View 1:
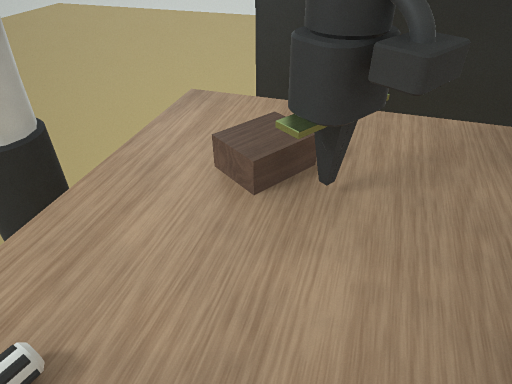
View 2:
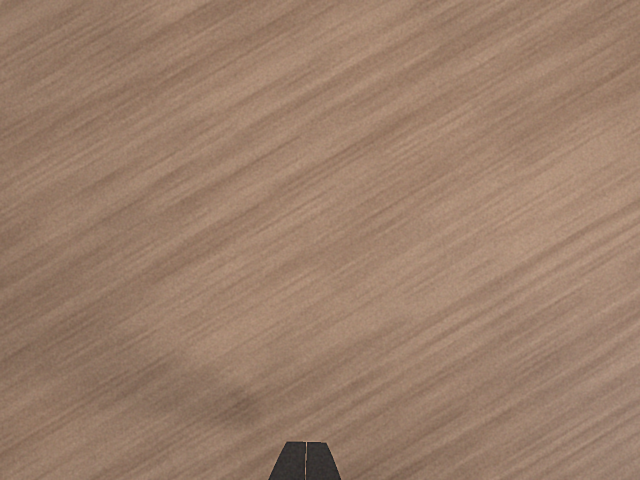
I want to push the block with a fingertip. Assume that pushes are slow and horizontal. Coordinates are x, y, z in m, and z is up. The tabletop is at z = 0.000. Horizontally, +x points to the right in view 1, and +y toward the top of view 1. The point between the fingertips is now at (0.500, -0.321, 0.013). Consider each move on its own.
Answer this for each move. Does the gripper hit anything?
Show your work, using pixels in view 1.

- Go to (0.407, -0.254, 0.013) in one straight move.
Path of the gripper's tip: (326, 182) to (226, 145)
Height above the table: 0.013 m to 0.013 m
After 0.034 m, a finger hits the block at (283, 148).
Answer: Yes

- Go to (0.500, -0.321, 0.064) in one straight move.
Path of the gripper's tip: (326, 182) to (333, 131)
Height above the table: 0.013 m to 0.064 m
Nothing is in the way.
Answer: No

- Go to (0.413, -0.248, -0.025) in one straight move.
Path of the gripper's tip: (326, 182) to (234, 172)
Height above the table: 0.013 m to -0.025 m
After 0.033 m, a finger hits the block at (285, 147).
Answer: Yes
